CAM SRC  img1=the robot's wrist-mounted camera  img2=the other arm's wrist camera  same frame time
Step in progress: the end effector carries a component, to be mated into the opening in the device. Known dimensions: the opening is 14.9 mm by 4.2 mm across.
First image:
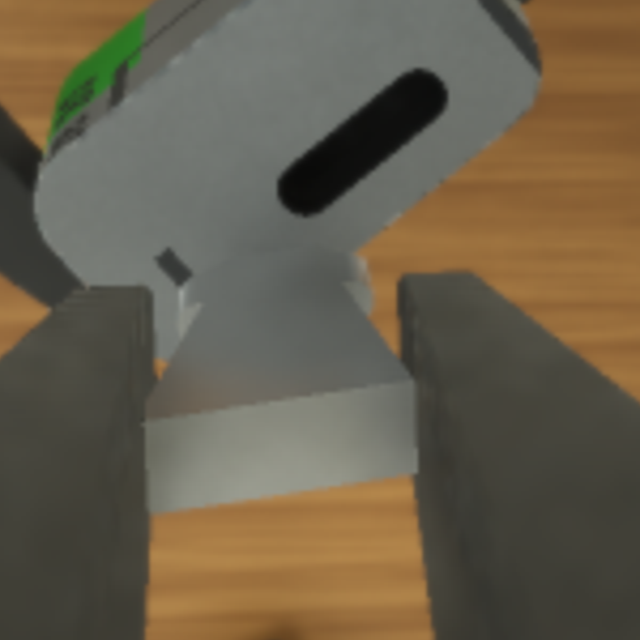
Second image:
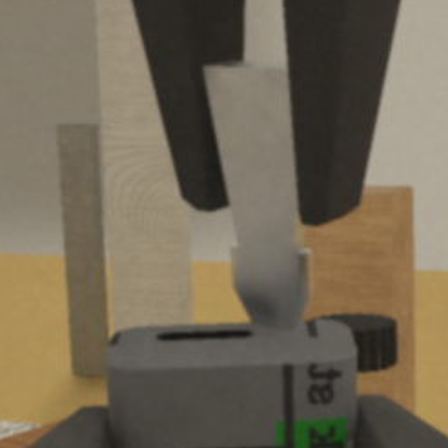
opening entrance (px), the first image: (362, 143)
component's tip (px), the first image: (273, 262)
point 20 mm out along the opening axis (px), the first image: (374, 219)
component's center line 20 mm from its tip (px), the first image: (277, 345)
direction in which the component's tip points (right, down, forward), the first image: [-0.05, -0.22, 0.97]
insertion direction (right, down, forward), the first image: [-0.05, -0.24, 0.97]
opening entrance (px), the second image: (204, 335)
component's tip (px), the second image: (273, 326)
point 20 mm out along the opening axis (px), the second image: (198, 208)
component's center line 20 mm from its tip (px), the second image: (268, 200)
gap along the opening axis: 0.02 cm
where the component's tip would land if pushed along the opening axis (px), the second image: (273, 327)
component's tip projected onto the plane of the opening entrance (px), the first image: (273, 262)
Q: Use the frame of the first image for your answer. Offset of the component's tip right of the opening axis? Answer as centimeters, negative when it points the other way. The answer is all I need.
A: -0.73
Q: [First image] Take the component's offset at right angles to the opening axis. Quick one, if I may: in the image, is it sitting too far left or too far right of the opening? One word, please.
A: left
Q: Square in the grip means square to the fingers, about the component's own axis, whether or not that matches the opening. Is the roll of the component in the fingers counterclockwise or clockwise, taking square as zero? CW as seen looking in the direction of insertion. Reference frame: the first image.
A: counterclockwise
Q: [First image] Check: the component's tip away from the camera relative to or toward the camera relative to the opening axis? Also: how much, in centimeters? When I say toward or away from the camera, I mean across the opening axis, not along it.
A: 0.84 cm away
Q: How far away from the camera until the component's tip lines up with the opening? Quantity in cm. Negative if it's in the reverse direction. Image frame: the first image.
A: -0.84
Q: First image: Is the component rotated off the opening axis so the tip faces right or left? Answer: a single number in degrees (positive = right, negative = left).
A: 0
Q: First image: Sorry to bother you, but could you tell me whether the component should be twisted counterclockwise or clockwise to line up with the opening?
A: Counterclockwise
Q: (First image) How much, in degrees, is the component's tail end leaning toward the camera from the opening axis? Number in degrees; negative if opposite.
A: 1
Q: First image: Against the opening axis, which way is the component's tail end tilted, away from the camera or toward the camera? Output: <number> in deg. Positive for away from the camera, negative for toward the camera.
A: -1
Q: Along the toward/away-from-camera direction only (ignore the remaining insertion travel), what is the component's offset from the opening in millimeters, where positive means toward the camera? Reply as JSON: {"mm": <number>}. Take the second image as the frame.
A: {"mm": -2.8}
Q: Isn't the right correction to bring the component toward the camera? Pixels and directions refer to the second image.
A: Yes
